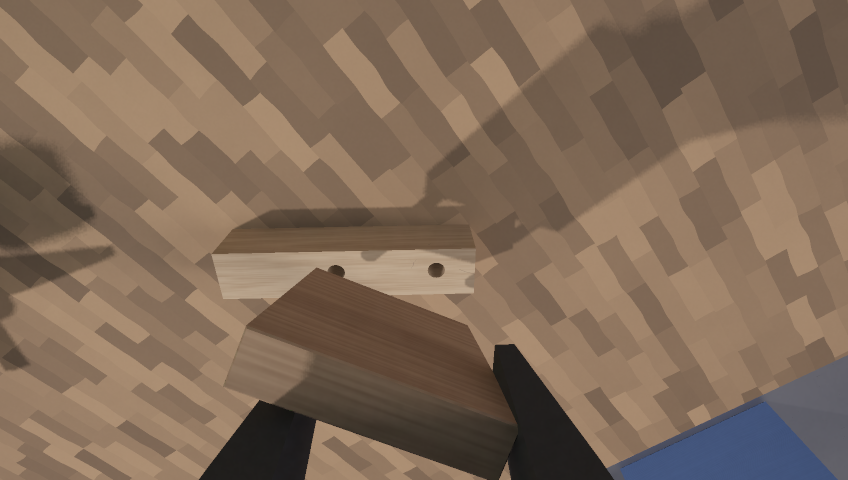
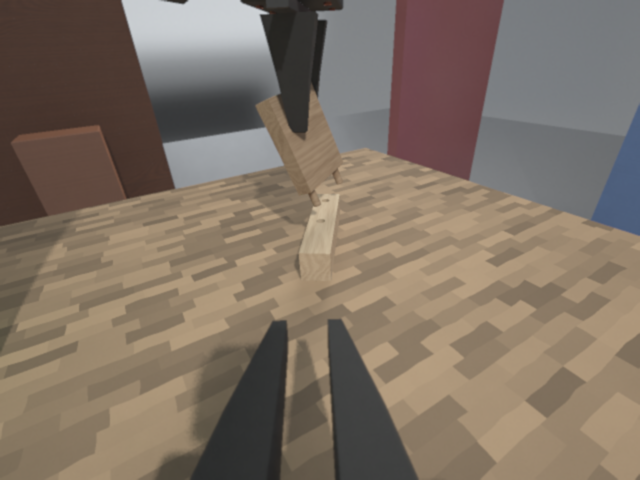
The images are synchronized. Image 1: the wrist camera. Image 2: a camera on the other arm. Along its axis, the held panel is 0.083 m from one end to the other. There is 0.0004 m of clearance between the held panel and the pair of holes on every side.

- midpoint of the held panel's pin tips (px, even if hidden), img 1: (387, 303)
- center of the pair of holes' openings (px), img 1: (386, 271)
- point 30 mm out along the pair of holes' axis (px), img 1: (381, 317)
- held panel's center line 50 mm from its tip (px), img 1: (382, 348)
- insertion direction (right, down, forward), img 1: [-0.02, -0.45, 0.89]
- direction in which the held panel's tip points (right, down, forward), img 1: [-0.06, -0.09, 0.99]
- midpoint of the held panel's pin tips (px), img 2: (329, 193)
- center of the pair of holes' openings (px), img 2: (323, 210)
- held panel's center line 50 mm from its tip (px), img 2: (303, 135)
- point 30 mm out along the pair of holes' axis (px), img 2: (321, 175)
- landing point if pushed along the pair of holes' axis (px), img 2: (329, 209)
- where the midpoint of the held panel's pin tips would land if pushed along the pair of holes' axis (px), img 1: (389, 282)
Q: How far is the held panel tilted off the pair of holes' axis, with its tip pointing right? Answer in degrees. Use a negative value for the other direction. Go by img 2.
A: 21
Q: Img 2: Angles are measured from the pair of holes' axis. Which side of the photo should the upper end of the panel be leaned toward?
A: The right.
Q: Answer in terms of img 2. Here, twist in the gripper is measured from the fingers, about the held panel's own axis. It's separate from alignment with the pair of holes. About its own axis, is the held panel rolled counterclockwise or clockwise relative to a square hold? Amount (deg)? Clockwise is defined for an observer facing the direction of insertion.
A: clockwise, 23°
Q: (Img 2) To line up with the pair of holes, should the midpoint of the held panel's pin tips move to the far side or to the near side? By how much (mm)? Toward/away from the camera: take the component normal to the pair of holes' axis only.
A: near side, 0.4 mm
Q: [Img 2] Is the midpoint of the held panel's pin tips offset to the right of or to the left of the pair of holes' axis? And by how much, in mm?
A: right, 5.5 mm
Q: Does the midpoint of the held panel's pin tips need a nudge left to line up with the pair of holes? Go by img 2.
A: yes
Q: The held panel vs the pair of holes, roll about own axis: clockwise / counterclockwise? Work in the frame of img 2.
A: clockwise
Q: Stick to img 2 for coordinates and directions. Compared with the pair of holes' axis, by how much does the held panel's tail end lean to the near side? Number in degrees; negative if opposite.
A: -5
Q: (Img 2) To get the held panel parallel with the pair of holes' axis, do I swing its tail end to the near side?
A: yes
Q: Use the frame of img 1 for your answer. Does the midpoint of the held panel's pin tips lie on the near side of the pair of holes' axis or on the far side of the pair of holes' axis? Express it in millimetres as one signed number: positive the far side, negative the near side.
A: 5.3
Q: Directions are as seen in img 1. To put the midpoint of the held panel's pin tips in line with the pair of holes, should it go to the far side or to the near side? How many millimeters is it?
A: near side, 5.3 mm
